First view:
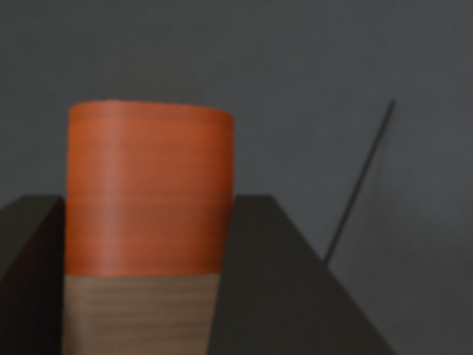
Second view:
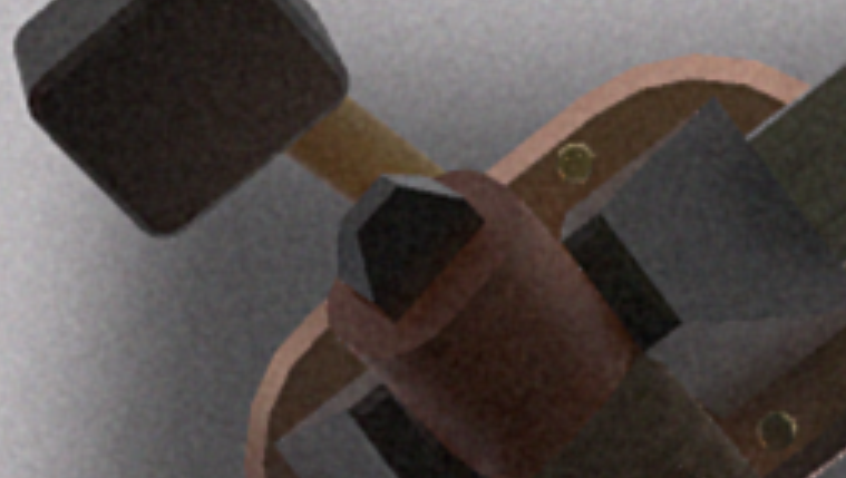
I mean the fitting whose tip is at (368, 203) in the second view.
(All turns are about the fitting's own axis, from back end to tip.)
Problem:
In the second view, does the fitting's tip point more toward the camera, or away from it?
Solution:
Toward
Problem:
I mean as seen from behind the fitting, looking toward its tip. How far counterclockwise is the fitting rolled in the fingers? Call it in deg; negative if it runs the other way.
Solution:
-17
